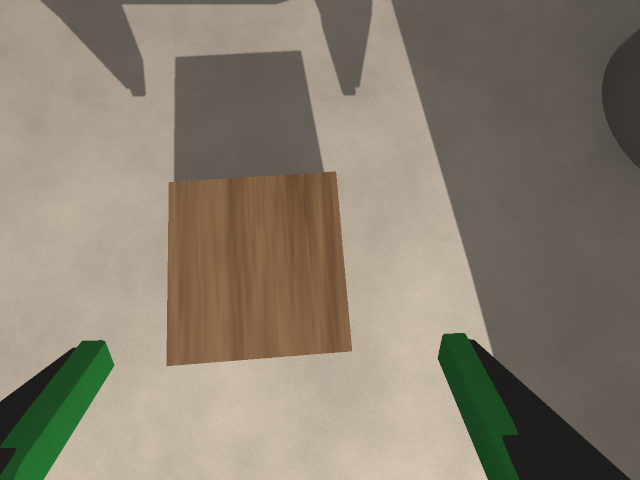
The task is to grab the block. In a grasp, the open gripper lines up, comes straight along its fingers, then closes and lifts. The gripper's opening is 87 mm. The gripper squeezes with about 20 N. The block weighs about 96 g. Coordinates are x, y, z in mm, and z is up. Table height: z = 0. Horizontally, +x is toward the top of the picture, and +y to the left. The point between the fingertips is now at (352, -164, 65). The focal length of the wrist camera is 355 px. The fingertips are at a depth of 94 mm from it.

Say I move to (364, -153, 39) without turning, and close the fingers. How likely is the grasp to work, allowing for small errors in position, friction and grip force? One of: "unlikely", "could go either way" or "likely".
likely

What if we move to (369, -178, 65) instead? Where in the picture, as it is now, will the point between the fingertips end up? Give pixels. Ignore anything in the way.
(331, 285)

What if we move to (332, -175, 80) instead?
(319, 455)
